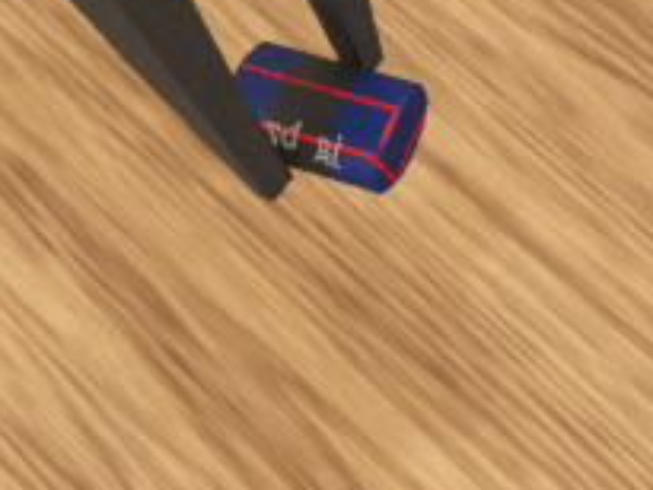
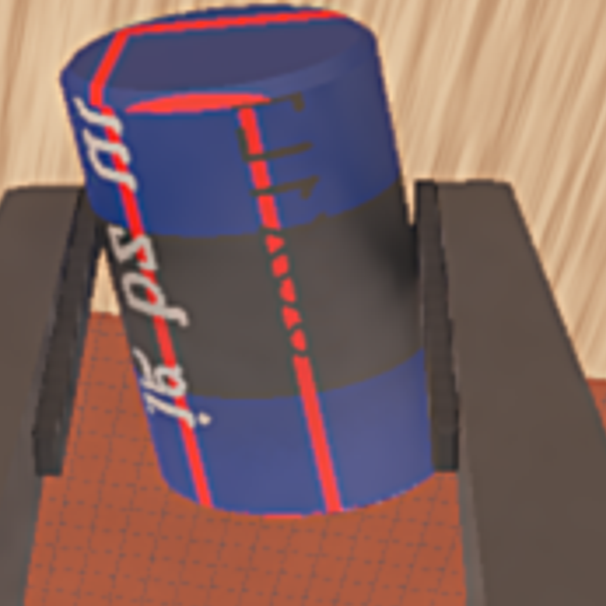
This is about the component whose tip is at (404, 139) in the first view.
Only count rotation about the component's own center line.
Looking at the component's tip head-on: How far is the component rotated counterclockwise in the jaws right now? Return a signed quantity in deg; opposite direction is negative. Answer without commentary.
+9.1
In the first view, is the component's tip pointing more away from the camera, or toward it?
toward
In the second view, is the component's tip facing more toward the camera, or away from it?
away
